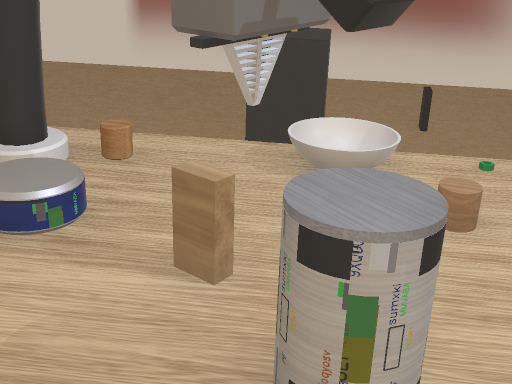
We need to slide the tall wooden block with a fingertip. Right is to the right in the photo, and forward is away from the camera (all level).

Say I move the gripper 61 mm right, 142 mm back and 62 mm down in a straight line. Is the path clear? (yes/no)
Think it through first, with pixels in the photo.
Path of the gripper's tip: [253, 104] to [362, 291]
Height above the table: 107 mm to 45 mm
After 120 mm, the body of the gripper hits the can at [295, 177].
Answer: no
